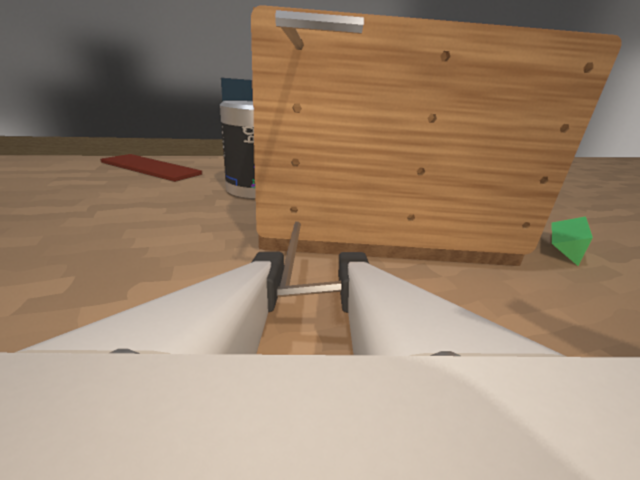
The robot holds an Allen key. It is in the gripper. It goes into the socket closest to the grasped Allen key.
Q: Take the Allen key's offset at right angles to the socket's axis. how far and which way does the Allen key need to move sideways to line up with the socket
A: 2.8 mm left
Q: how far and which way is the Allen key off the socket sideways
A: 2.8 mm right
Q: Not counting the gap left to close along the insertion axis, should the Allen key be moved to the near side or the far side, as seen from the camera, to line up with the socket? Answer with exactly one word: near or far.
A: near
